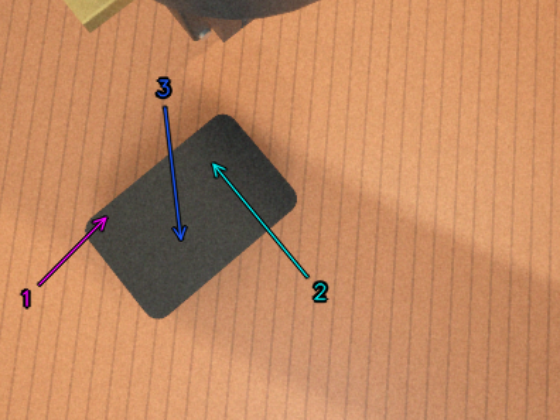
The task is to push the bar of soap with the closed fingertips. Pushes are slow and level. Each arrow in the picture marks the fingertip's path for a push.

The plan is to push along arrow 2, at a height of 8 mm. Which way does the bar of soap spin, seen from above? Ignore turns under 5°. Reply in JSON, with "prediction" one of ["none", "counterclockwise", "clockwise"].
{"prediction": "counterclockwise"}
